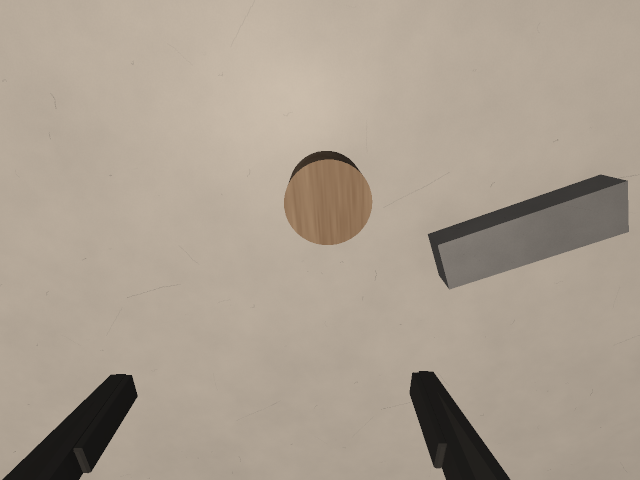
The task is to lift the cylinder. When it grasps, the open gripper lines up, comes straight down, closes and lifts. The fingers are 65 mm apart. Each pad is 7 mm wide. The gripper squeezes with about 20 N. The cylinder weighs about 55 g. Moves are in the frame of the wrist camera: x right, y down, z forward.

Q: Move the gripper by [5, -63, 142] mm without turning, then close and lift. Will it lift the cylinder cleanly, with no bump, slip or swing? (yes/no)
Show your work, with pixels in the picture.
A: Open fingertips: [262, 197] and [358, 197]
Their height above the table: 17 mm
Way in: a finger hits the cylinder at [365, 202].
Answer: no

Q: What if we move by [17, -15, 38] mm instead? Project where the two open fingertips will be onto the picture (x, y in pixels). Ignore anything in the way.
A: [244, 295] and [427, 294]

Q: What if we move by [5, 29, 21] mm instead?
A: [192, 450] and [409, 447]

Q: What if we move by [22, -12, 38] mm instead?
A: [259, 302] and [442, 301]

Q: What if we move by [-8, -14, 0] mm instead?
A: [101, 324] and [376, 322]

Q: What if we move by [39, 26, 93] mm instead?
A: [311, 355] and [435, 354]

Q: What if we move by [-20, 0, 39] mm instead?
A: [143, 335] and [325, 334]

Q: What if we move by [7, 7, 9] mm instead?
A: [181, 395] and [426, 392]
